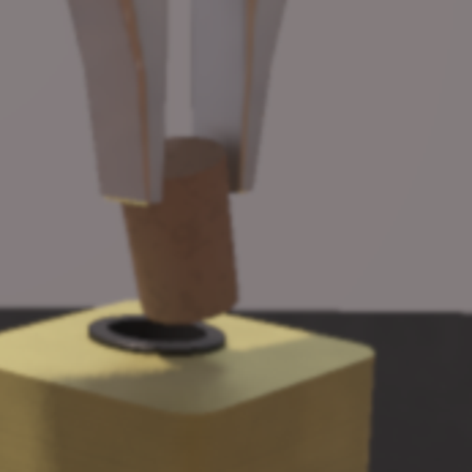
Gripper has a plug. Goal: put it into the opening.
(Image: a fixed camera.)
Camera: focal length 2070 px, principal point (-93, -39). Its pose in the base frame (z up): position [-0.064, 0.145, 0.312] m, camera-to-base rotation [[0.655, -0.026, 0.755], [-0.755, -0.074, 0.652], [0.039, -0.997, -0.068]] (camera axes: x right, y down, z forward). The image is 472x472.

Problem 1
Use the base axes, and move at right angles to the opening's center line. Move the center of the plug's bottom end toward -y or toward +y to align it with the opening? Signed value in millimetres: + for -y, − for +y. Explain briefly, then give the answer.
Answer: Move to the right ≈ -8.7 mm, along [0.54, -0.84, 0.00]
Move away from the viewer ≈ 18.9 mm, along [0.84, 0.54, 0.00]
y: -8.7 × -0.84 + 18.9 × 0.54 = 17.5 mm
Answer: -17.5
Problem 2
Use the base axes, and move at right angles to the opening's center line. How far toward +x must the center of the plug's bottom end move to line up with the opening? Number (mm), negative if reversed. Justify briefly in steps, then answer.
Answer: Move to the right ≈ -8.7 mm, along [0.54, -0.84, 0.00]
Move away from the viewer ≈ 18.9 mm, along [0.84, 0.54, 0.00]
x: -8.7 × 0.54 + 18.9 × 0.84 = 11.2 mm
Answer: +11.2
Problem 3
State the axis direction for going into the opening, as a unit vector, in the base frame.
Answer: [0.00, 0.00, -1.00]
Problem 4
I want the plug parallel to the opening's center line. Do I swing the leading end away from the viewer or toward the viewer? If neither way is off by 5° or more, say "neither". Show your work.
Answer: If it were straight, the plug would be seen about 77° from end-on
It's seen about 65° from end-on
Its top leans 77 - 65 = 12° toward the viewer, so its leading end points away from the viewer
Answer: Toward
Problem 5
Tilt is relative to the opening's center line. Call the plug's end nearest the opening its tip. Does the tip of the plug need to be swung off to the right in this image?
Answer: No.
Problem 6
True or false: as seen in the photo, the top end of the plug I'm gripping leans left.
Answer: True
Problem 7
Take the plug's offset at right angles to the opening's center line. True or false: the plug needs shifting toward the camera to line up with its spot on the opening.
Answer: False
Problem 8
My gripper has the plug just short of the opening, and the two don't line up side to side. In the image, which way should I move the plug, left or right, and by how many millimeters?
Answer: Left, 8.7 mm
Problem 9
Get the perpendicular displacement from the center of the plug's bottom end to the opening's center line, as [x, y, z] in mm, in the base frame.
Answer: [11.1, 17.6, 0.0]
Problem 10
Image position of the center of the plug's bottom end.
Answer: (189, 301)
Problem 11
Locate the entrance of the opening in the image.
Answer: (156, 330)
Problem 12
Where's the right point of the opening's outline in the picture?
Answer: (208, 333)
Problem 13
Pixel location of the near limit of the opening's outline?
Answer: (155, 342)
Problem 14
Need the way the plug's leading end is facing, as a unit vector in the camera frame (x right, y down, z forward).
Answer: [0.17, 0.95, 0.26]
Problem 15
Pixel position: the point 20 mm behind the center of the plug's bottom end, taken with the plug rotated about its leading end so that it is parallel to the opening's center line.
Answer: (193, 229)
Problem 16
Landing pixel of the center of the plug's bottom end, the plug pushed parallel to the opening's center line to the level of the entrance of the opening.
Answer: (187, 348)
